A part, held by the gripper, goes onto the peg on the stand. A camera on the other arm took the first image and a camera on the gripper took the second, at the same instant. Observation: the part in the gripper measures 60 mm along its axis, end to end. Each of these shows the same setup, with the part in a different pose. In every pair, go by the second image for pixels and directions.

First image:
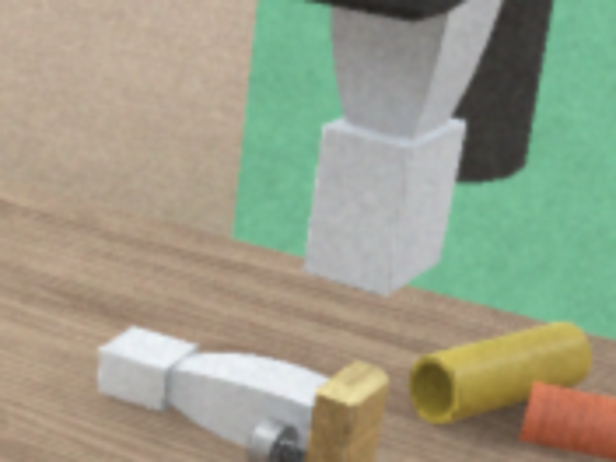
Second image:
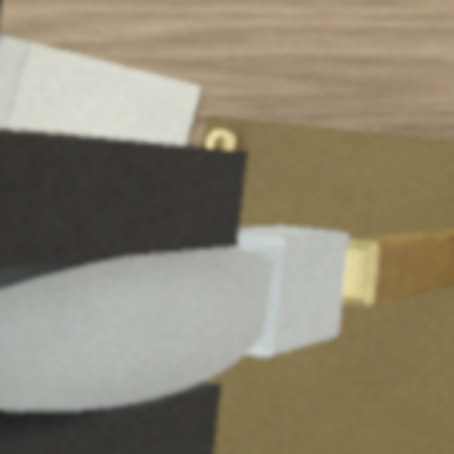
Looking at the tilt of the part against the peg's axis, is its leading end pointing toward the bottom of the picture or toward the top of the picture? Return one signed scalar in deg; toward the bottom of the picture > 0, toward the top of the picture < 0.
0
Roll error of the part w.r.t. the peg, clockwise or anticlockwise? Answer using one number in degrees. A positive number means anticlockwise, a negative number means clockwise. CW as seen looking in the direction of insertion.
0
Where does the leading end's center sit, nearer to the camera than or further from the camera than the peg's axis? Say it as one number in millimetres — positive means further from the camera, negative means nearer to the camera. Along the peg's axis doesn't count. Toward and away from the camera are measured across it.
0.0
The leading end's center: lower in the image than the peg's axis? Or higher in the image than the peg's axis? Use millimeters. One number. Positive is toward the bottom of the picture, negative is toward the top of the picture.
0.0
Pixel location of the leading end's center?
[307, 281]

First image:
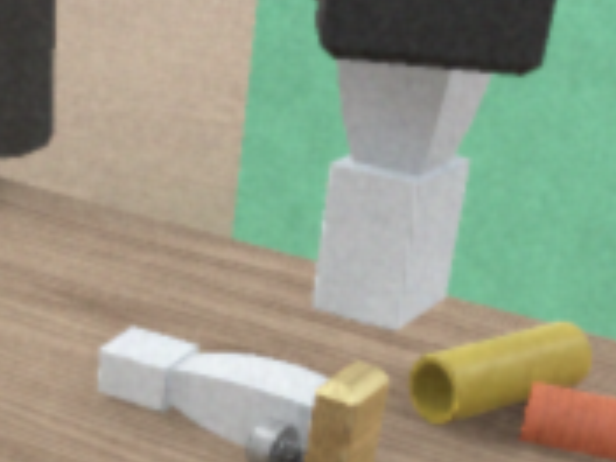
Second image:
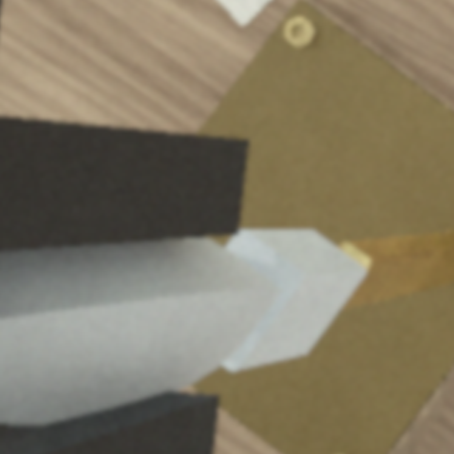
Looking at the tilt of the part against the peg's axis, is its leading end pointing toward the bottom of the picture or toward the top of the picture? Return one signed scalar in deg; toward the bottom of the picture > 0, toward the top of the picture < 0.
+2
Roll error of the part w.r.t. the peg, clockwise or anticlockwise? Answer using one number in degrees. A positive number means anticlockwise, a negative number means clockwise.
+1
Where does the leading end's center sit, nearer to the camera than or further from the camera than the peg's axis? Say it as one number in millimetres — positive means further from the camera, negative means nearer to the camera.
-1.0
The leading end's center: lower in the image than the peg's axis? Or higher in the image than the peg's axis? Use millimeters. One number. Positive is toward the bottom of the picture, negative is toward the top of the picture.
+1.4
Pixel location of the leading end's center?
[308, 291]

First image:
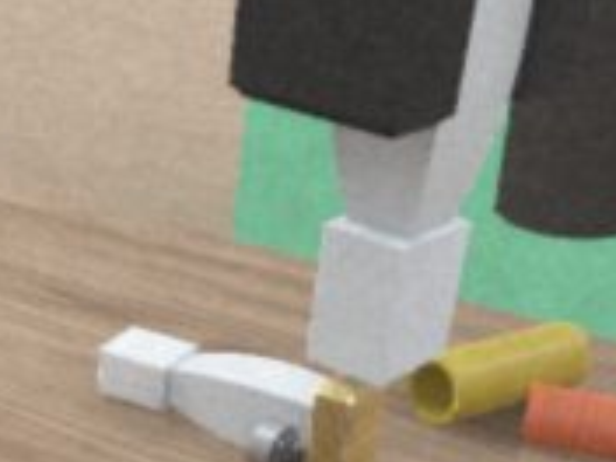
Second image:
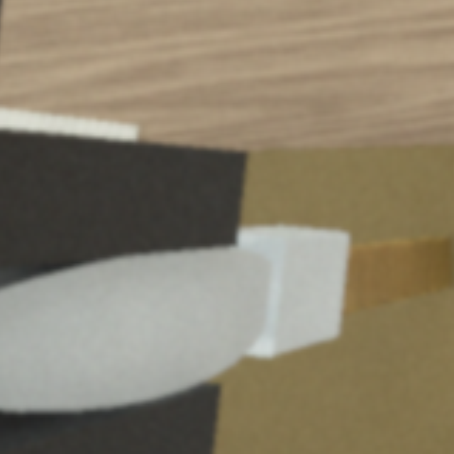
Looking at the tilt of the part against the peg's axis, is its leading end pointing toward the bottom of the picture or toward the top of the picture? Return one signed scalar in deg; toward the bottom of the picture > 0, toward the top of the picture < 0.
0
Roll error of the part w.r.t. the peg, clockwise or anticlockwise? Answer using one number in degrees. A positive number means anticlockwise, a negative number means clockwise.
-7
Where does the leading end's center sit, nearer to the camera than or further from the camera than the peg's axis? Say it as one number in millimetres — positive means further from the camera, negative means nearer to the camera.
-2.1
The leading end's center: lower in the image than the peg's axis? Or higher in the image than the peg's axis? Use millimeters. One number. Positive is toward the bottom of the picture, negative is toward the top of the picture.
-0.6
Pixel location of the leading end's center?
[308, 281]
